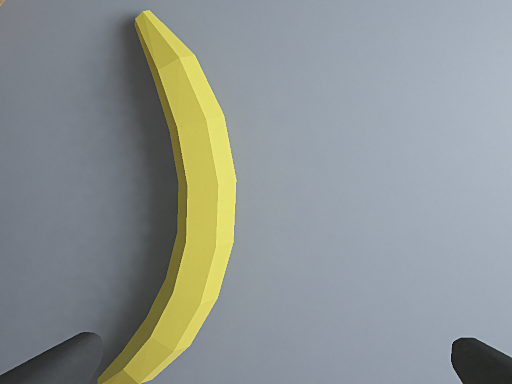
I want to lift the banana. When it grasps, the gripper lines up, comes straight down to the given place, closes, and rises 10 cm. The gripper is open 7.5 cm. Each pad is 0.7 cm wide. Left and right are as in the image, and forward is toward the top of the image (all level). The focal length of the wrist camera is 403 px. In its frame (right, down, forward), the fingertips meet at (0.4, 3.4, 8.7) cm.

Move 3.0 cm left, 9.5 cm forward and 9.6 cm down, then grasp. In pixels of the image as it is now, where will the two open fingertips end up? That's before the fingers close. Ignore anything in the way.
(113, 7) and (294, 3)

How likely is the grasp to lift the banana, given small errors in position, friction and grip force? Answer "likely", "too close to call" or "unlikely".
unlikely

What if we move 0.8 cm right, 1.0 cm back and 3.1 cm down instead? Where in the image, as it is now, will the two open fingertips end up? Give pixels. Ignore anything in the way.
(173, 319) and (429, 322)
